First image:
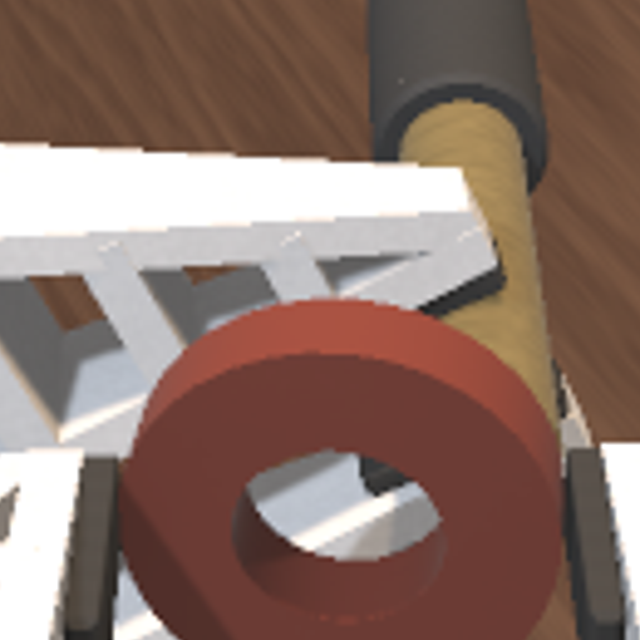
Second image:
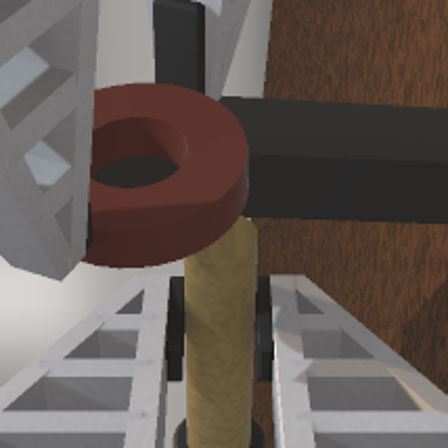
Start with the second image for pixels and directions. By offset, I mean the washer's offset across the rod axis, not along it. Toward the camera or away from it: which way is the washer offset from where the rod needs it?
Toward
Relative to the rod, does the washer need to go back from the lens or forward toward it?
Back from the lens, 5.3 mm.
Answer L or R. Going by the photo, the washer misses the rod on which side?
L
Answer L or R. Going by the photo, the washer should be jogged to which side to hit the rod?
R
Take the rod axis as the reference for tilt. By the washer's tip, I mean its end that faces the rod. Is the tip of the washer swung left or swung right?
It's swung right.
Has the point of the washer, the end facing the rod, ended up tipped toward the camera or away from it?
Away from it
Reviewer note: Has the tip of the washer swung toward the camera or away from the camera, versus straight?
The tip has swung 6° away from the camera.
